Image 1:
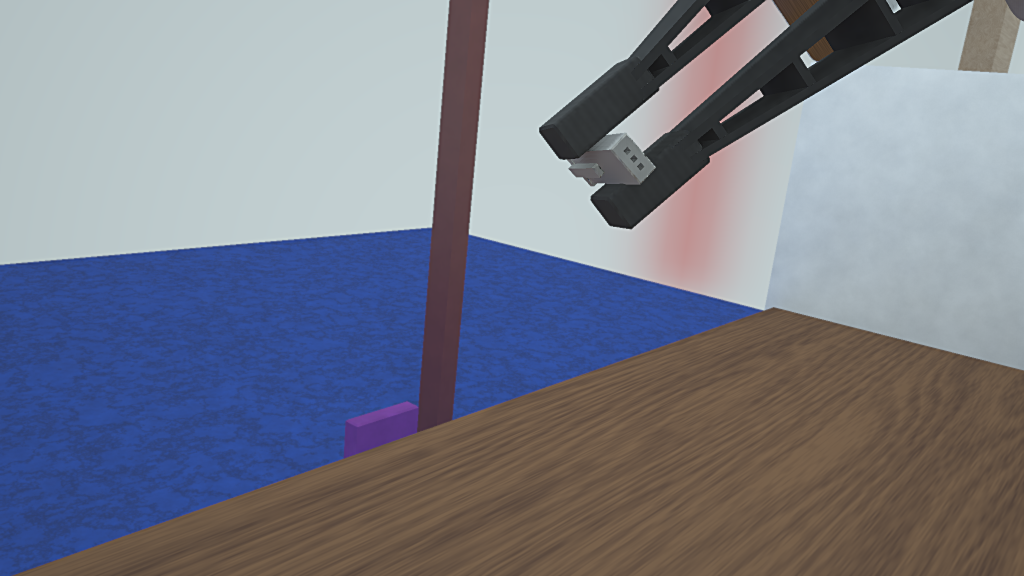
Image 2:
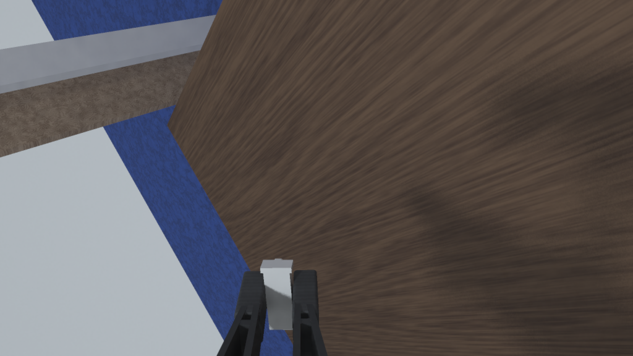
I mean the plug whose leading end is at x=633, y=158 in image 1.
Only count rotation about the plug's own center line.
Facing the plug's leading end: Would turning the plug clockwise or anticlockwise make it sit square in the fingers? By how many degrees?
6° clockwise
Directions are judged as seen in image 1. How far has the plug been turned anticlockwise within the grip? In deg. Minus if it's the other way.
6
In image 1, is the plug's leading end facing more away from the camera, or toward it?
toward
